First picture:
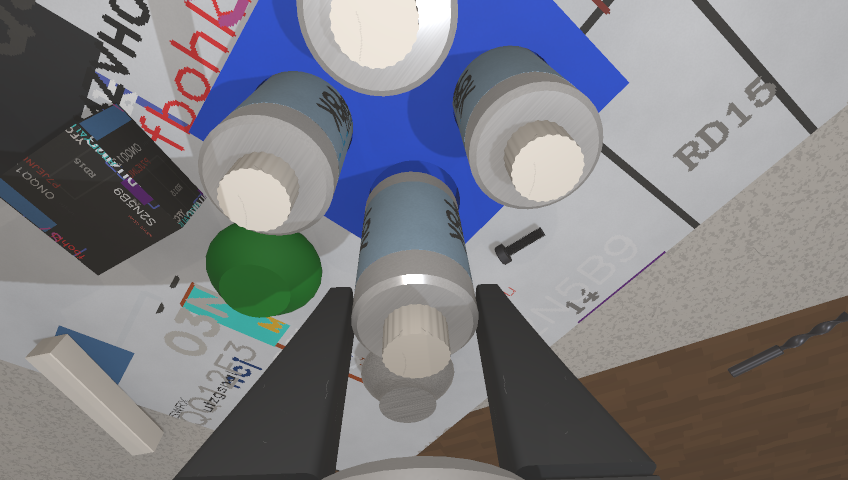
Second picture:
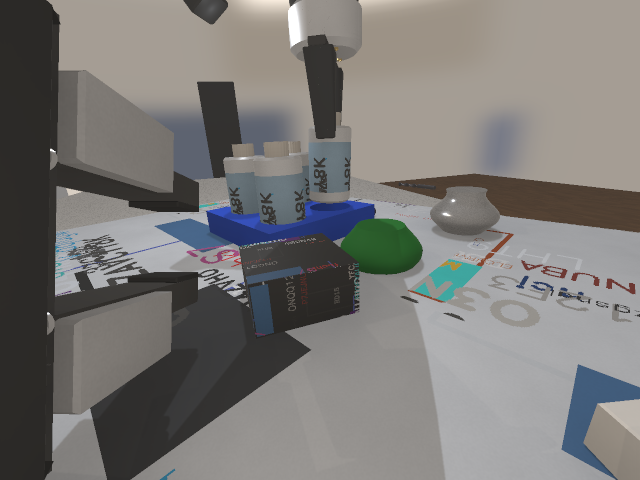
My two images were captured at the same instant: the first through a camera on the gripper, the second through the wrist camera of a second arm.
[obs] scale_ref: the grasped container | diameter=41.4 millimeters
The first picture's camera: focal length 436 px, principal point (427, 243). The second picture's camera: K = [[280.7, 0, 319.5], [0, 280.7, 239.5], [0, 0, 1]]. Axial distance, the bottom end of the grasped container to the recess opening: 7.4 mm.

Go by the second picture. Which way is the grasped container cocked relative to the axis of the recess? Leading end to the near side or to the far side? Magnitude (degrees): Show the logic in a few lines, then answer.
If it were straight, the grasped container would be seen about 79° from end-on
It's seen about 79° from end-on
Its back end leans 79 - 79 = 0°
Answer: 0°
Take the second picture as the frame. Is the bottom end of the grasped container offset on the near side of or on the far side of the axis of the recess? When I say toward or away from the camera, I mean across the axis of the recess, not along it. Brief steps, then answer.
The second picture: leading end at (329, 199), recess at (330, 206)
The first picture: leading end at (411, 211), recess at (414, 203)
Let g be the gap along the axis, d the offset away from the second picture's camera, and s the offset to the right in the second picture
s ≈ -0.3 mm
In the second picture it looks 6.9 mm out along the axis: 0.98 g + 0.22 d = 6.9
In the first picture it looks -1.3 mm across the axis (right is positive): 0.99 d + 0.13 s = -1.3
Solving: g = 7.3 mm, d = -1.3 mm
Answer: Near side
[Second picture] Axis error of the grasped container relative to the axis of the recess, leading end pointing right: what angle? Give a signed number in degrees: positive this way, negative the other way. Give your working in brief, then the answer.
Leading end at (329, 199)
50 mm back along its center line: (329, 149)
If it were straight, that would be at (327, 149)
The difference has a component of 2.3 px right
At about 1.02 px/mm, that's 2.3 / 1.02 = 2.3 mm
Its back end leans asin(2.3 / 50) = 3° that way, so its leading end points left
Answer: -3
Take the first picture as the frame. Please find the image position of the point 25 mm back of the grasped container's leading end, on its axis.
(412, 243)
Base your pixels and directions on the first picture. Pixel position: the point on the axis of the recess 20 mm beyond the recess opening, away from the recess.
(414, 225)
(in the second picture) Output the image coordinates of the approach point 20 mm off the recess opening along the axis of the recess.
(329, 187)
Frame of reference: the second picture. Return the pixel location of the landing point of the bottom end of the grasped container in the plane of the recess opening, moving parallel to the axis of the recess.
(329, 206)
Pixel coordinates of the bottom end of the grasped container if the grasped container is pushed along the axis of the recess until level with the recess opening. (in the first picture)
(411, 203)
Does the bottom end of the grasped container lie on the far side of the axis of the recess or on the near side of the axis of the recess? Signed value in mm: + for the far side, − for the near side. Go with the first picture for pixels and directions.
-0.1
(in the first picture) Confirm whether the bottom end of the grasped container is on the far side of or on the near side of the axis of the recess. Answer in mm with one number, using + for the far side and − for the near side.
-0.1
